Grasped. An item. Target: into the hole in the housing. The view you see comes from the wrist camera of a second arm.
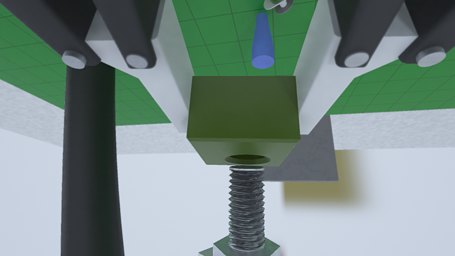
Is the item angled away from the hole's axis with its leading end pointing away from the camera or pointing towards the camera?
Towards

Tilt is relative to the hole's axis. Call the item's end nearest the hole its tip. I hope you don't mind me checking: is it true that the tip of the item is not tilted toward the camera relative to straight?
No

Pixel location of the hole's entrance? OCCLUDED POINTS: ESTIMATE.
[247, 160]

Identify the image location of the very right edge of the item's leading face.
[263, 166]

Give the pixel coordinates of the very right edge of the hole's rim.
[266, 160]

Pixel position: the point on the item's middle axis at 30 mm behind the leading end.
[246, 237]

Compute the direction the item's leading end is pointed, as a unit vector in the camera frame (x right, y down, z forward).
[0.01, -1.00, 0.09]

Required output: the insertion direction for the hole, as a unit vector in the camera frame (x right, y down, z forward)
[0.03, -0.94, 0.34]

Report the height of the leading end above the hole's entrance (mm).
3 mm

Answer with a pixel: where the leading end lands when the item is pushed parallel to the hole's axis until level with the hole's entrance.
[246, 160]

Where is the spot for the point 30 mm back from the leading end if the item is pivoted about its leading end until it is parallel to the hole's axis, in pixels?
[246, 242]
